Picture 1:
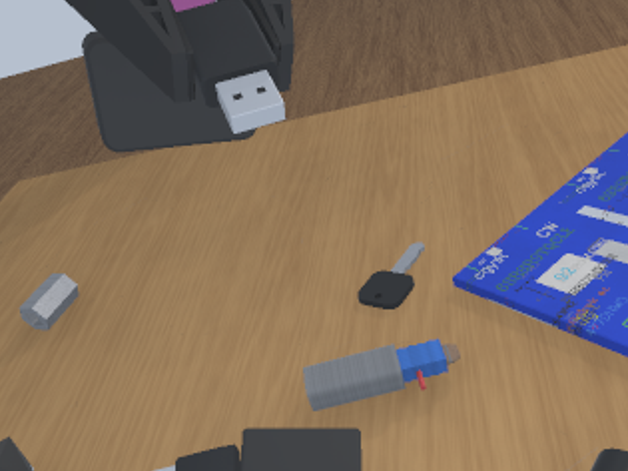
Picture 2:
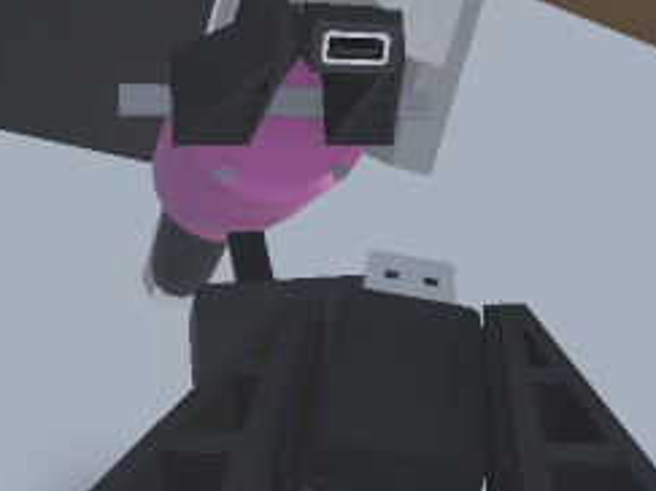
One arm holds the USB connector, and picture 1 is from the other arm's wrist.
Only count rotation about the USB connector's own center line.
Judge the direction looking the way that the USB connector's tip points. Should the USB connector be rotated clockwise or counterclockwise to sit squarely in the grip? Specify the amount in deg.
Counterclockwise, 11°
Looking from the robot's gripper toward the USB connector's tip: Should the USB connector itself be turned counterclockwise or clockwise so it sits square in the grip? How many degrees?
Counterclockwise, 11°
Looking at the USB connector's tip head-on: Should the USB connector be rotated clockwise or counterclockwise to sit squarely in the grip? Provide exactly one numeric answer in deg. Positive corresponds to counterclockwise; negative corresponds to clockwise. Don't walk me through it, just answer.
-11
